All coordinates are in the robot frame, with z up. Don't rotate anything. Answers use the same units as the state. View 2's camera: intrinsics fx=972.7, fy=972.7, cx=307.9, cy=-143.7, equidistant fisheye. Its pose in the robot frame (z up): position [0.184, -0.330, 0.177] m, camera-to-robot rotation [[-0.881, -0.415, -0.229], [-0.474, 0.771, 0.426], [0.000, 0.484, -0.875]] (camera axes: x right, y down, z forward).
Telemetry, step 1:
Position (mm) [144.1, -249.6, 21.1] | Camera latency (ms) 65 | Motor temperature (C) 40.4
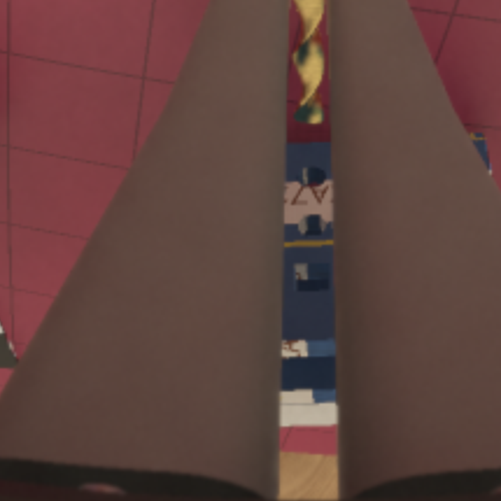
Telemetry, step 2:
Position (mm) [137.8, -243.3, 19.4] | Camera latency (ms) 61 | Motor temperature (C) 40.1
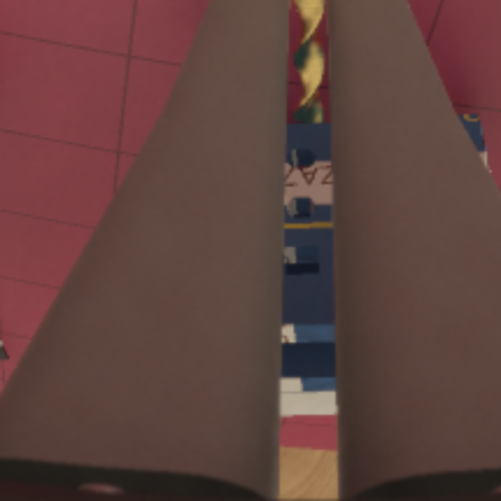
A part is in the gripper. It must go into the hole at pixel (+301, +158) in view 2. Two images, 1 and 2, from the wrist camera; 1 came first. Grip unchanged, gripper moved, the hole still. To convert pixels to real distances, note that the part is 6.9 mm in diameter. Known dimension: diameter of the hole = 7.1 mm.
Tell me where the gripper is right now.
[137.8, -243.3, 19.4]

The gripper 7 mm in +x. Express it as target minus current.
[7.0, 0.0, 0.0]

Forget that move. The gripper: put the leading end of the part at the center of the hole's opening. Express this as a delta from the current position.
[-7.9, 18.2, -6.2]
